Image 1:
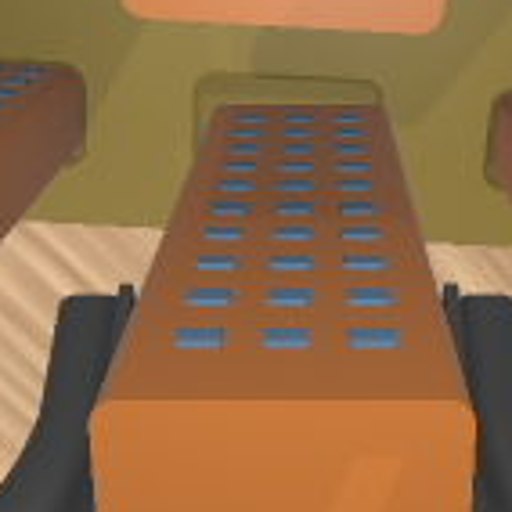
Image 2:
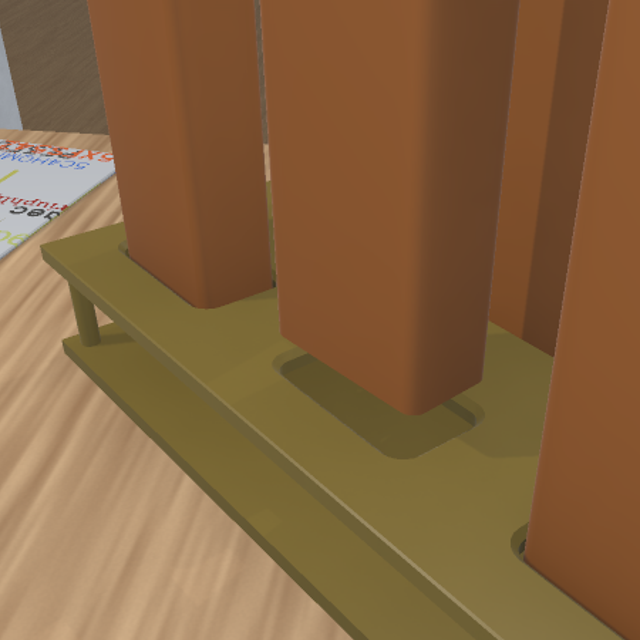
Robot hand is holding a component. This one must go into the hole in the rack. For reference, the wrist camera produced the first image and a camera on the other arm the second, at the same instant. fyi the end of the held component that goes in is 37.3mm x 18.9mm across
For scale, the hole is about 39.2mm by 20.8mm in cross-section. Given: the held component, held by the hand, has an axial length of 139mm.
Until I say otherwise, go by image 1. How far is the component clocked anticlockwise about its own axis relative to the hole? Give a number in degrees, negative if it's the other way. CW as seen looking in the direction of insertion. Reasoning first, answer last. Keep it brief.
Across its tip, its midline runs from (212, 147) to (386, 147)
Matched to the hole, that would run from (212, 142) to (386, 152)
So it's rolled about 3° anticlockwise
Answer: 3
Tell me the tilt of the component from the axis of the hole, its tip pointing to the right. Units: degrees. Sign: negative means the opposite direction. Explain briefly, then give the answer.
Tip at (299, 147)
50 mm back along its center line: (296, 217)
If it were straight, that would be at (296, 217)
The difference has a component of 0.0 px to the right
At about 5.8 px/mm, that's 0.0 / 5.8 = 0.0 mm
Its back end leans asin(0.0 / 50) = 0° that way
Answer: 0
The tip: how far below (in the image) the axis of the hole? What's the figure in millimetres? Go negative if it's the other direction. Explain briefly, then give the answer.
Tip at (299, 147), hole at (287, 128)
Gap along the axis ≈ 10.0 mm
Pushed straight in, it lands at (300, 136)
Its miss has a component of 8.7 px toward the bottom of the picture
Scale that way ≈ 4.44 px/mm
Offset = 8.7 / 4.44 = 2.0 mm
Answer: 2.0
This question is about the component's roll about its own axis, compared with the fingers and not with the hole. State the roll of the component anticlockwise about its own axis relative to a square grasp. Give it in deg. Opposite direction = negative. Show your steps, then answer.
Across its tip, its midline runs from (212, 147) to (386, 147)
Square in the fingers, that would run from (212, 147) to (386, 147)
So it's rolled about 0°
Answer: 0
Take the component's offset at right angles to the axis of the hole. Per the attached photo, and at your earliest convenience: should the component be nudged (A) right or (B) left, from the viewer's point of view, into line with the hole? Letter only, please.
B
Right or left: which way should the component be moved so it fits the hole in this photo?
left
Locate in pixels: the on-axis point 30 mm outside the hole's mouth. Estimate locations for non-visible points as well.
(283, 162)
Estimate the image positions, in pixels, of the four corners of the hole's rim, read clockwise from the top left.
(199, 76), (379, 86), (372, 178), (197, 168)
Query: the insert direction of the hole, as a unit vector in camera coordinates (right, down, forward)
[0.00, -0.36, 0.93]
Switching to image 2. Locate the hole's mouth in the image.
(374, 387)
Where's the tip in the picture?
(378, 353)
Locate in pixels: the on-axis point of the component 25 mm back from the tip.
(380, 225)
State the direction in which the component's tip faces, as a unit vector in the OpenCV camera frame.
[-0.03, 0.80, 0.60]
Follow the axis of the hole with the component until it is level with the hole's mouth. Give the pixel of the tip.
(377, 398)
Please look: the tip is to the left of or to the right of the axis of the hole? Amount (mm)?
0.5 mm right
